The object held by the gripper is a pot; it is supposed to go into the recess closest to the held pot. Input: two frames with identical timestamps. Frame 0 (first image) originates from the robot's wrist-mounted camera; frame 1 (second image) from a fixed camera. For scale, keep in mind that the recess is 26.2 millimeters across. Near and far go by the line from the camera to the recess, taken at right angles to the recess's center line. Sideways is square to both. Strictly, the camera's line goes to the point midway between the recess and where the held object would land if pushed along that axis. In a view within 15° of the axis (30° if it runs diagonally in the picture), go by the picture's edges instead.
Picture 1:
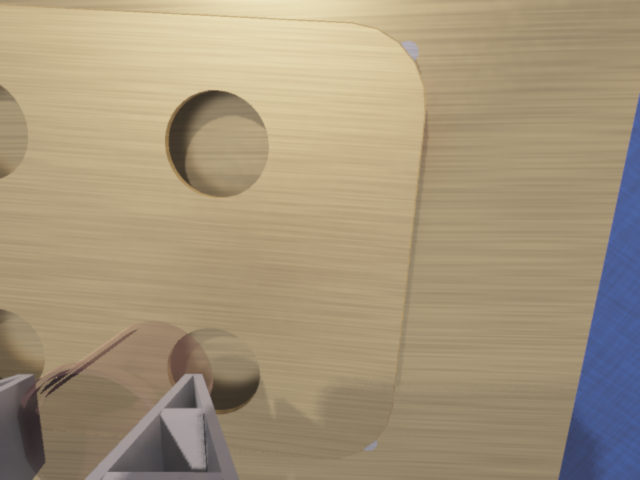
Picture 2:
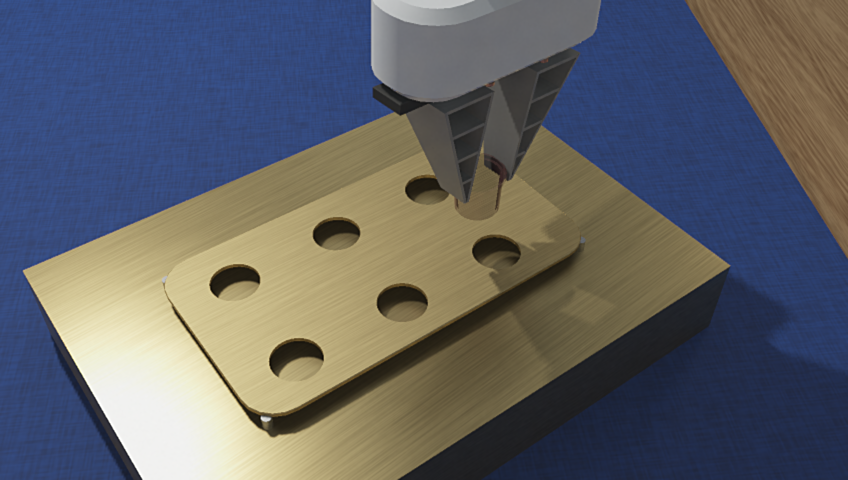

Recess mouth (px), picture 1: [213, 372]
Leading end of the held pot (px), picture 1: [160, 371]
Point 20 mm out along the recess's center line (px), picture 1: [187, 414]
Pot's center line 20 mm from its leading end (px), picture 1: [105, 433]
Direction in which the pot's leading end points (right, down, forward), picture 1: [0.14, -0.26, 0.96]
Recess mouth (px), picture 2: [496, 251]
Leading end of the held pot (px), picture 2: [476, 203]
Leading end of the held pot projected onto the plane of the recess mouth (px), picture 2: [474, 239]
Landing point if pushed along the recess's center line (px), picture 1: [200, 323]

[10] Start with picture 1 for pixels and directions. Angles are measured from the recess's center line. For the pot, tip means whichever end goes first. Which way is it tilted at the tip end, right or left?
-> right

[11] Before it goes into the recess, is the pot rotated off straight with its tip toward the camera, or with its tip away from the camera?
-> It's rotated with its tip toward the camera.

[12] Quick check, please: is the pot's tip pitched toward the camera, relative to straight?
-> Yes

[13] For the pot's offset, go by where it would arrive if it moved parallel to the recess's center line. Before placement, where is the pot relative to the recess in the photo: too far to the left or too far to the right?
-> It's too far to the left.

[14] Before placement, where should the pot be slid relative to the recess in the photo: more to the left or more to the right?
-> It should be slid more to the right.

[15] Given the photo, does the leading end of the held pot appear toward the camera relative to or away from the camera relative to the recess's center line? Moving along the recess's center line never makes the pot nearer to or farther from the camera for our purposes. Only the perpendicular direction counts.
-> Toward

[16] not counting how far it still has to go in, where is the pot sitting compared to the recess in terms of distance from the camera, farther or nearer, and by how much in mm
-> nearer, 10.0 mm
